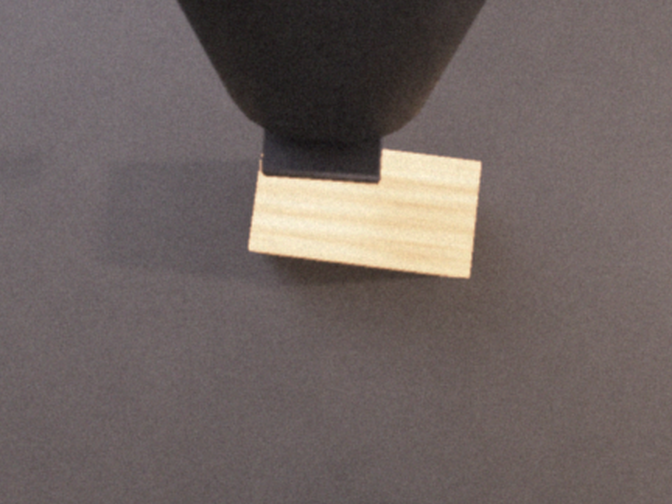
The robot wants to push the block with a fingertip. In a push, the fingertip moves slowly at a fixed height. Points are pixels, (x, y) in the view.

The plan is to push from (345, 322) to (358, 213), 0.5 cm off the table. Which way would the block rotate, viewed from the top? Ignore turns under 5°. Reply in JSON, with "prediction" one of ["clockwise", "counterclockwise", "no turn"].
{"prediction": "no turn"}
